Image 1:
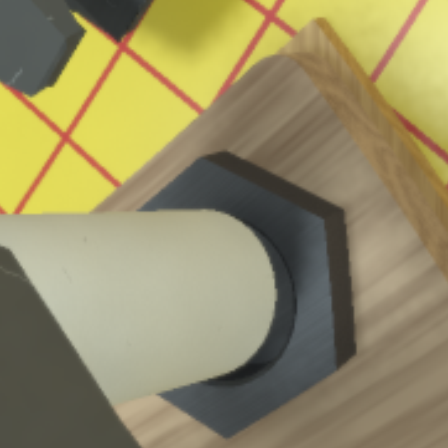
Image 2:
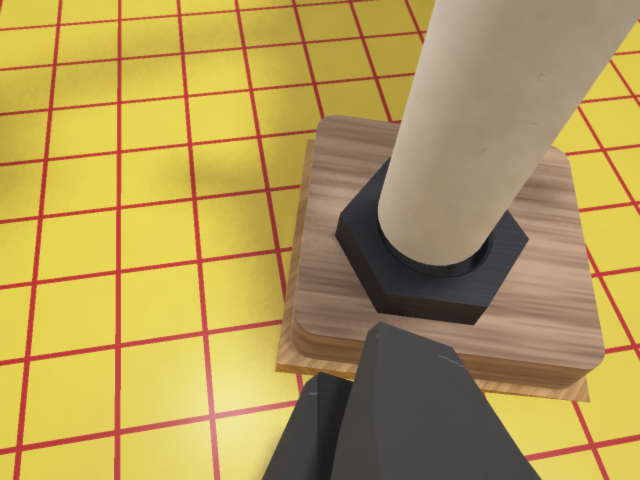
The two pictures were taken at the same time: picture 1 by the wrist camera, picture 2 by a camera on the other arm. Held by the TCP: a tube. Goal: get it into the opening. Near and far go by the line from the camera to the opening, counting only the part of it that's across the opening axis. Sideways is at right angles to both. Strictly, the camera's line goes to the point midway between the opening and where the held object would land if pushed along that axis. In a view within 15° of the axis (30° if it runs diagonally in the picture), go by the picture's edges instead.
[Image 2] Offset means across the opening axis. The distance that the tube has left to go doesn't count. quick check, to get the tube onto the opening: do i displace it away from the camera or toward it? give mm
away from the camera, 2.7 mm

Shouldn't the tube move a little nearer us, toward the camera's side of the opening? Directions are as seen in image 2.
No

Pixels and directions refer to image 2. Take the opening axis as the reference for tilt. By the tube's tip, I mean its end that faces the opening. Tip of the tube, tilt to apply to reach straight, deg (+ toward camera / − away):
8°

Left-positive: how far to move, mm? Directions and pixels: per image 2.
-1.7 mm
